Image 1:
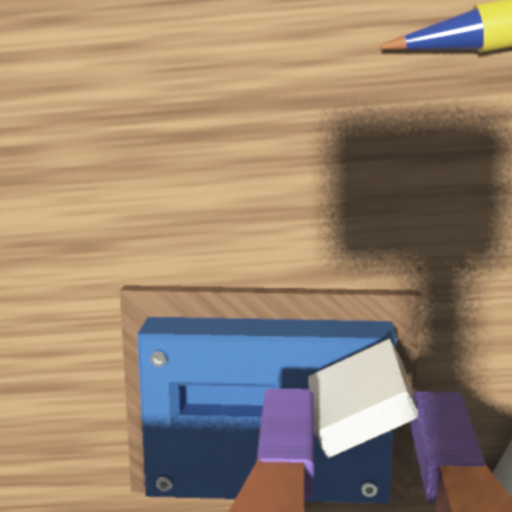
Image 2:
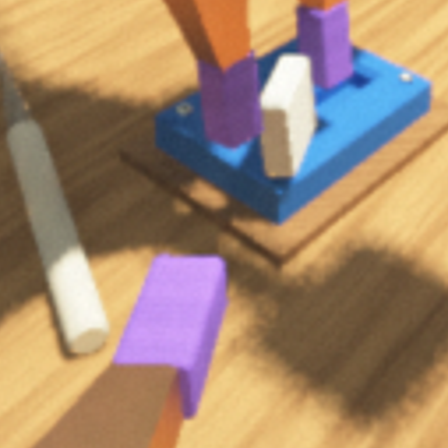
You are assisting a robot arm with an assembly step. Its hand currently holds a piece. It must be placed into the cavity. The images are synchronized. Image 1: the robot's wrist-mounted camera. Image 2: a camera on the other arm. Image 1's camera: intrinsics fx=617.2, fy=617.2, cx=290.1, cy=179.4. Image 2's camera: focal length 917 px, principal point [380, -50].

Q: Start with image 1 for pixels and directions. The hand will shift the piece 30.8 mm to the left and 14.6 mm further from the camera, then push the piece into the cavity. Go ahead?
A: No. Swing the piece's rear end 4° to the left and 5° nearer to the camera, pivoting on its leading end. Twist it 28° clockwise, as seen from its rear end. Then make that move, and guide it straight in.

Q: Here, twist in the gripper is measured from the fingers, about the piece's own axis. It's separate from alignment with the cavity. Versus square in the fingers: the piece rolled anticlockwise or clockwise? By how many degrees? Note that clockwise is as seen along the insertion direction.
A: anticlockwise, 28°
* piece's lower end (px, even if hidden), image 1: [354, 367]
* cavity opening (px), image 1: [223, 405]
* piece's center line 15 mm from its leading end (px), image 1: [363, 408]
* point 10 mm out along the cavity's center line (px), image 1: [216, 430]
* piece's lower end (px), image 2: [292, 150]
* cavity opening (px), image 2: [337, 85]
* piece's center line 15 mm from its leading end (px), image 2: [286, 99]
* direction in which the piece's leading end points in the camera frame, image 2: [0.06, 0.90, 0.43]
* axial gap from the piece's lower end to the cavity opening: 2.9 mm
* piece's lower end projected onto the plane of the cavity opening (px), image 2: [292, 160]
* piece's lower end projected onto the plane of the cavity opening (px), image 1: [353, 360]

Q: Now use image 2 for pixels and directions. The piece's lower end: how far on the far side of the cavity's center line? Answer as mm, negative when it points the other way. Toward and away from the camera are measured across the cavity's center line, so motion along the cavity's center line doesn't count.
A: -32.2

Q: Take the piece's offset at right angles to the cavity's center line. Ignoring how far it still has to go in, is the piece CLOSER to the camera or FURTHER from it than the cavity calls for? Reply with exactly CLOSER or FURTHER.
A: CLOSER
